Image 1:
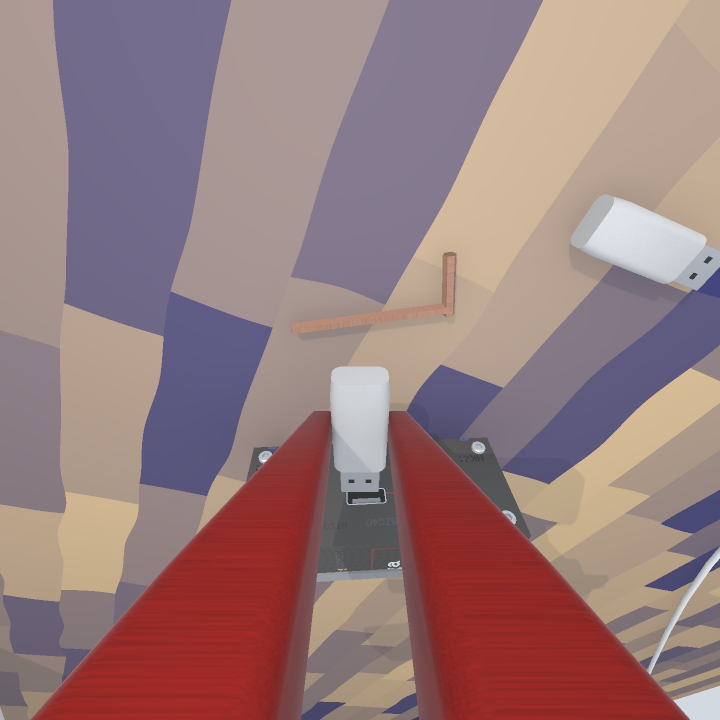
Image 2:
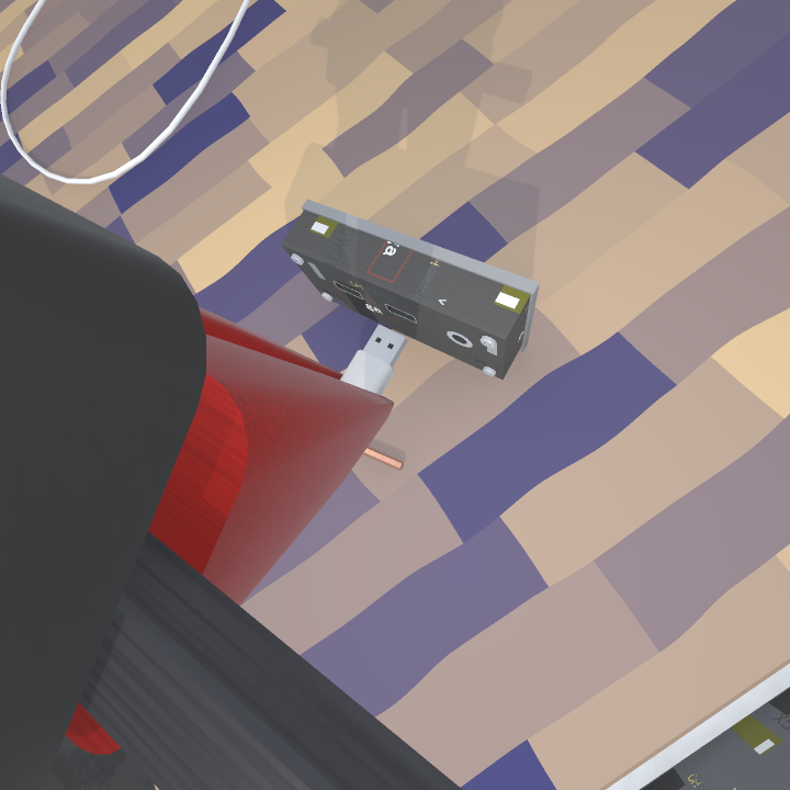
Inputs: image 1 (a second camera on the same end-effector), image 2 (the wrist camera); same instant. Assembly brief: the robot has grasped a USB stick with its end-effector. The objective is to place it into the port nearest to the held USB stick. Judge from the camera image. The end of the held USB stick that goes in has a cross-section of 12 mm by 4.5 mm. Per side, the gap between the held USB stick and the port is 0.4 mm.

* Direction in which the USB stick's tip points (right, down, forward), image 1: [0.00, 0.81, 0.58]
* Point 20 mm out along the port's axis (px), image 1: (366, 458)
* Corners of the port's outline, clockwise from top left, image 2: (385, 303), (413, 316), (416, 322), (388, 310)
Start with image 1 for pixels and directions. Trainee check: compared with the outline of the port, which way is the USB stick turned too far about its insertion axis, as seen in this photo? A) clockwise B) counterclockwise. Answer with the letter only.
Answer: A
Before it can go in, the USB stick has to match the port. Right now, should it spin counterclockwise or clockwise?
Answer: counterclockwise
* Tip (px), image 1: (360, 486)
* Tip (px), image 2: (393, 332)
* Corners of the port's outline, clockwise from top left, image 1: (347, 490), (383, 488), (385, 502), (347, 504)
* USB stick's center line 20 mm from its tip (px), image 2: (366, 378)
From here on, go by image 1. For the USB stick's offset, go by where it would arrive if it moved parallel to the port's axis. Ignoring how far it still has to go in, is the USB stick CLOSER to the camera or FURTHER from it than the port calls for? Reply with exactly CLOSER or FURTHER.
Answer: CLOSER
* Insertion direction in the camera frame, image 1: [0.00, 0.81, 0.58]
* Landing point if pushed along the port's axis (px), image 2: (404, 313)
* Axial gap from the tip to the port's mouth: 8.5 mm
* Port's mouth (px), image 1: (366, 496)
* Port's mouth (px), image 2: (400, 313)
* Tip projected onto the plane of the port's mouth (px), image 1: (360, 501)
